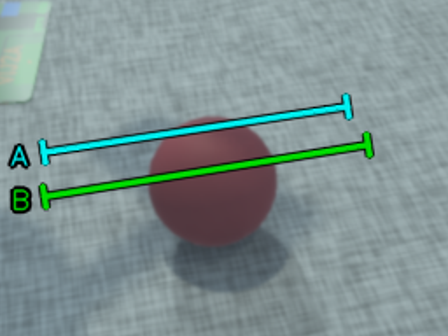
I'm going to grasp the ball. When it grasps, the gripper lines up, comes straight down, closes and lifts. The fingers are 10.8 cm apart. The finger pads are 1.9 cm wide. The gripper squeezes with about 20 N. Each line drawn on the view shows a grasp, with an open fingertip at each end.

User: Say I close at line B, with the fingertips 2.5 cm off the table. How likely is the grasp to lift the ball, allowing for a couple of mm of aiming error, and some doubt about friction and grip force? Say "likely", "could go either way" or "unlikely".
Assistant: likely
